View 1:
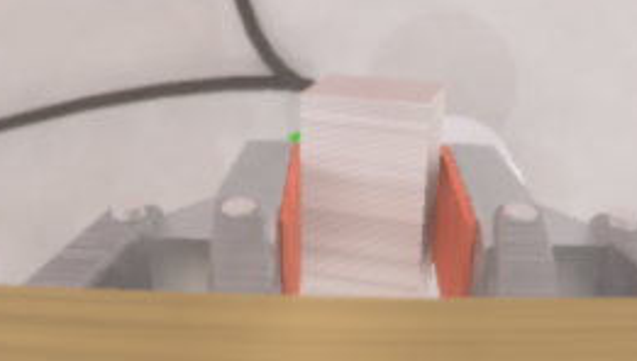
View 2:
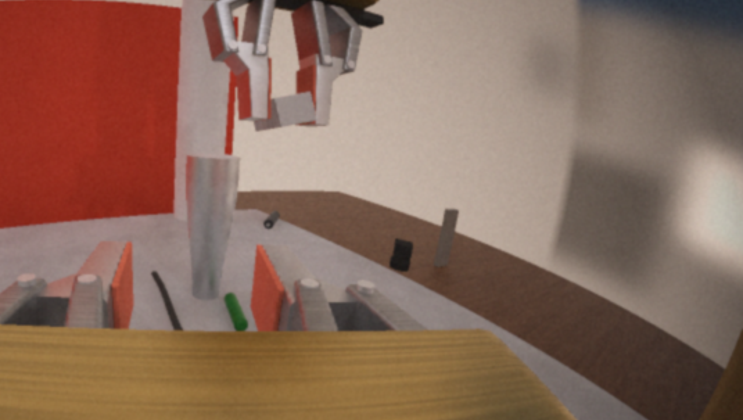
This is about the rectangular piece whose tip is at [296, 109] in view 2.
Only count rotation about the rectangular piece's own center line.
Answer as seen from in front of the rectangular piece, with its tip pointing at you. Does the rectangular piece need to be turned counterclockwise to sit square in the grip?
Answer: No
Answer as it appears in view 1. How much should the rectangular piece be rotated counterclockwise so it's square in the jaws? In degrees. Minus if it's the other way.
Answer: +16
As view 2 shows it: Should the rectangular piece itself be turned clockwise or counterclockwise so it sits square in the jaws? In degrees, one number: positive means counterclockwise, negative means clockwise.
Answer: -16
